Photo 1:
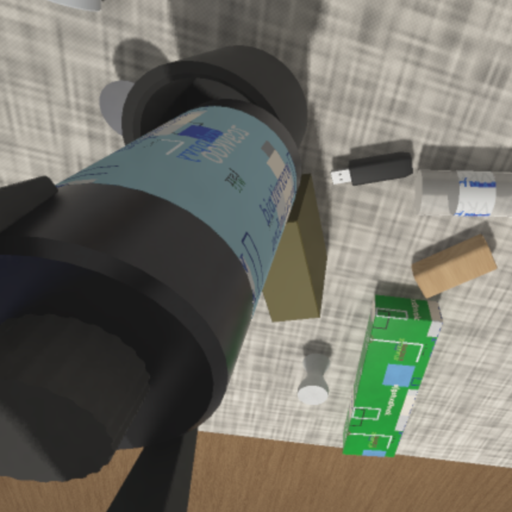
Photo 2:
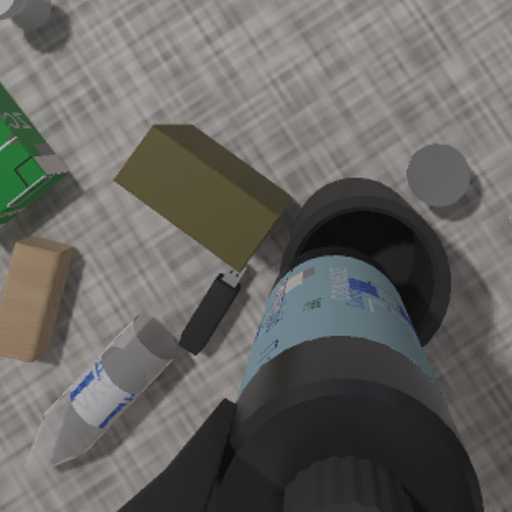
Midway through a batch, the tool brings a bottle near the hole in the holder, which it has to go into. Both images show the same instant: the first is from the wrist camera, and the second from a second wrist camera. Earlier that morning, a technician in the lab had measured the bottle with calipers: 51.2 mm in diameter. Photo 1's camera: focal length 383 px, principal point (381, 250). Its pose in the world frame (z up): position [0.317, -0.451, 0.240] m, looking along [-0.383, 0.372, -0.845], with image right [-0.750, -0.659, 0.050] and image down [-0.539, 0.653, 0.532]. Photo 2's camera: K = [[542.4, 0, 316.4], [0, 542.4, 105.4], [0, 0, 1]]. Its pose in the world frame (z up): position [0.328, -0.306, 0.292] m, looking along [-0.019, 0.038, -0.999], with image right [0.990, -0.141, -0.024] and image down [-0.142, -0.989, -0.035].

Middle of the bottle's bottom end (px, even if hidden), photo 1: (239, 162)
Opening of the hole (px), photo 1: (208, 149)
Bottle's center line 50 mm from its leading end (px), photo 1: (196, 216)
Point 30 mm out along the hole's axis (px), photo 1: (180, 174)
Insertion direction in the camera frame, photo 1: [-0.05, -0.53, 0.85]
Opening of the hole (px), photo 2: (364, 282)
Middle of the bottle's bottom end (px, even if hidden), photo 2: (333, 312)
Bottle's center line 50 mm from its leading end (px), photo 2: (337, 373)
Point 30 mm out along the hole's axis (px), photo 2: (370, 307)
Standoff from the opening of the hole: 8 mm
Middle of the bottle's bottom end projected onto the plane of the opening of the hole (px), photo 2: (333, 305)
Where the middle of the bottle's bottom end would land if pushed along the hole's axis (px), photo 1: (245, 156)

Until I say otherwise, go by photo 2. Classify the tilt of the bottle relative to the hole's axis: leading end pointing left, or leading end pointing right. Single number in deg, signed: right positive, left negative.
-1

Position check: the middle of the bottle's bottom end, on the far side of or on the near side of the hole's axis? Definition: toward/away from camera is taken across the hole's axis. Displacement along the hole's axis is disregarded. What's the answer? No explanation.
Far side

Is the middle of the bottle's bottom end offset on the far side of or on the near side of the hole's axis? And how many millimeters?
Far side, 8 mm

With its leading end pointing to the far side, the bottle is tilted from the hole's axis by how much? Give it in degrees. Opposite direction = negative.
0

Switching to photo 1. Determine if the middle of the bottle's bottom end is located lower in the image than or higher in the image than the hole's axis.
Lower

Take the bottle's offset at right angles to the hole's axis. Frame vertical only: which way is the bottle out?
Toward the bottom

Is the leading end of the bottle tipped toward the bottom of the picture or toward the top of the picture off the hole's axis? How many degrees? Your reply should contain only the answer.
Down, 1°

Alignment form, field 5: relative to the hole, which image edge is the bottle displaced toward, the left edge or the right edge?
Right edge

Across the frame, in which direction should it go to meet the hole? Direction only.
left
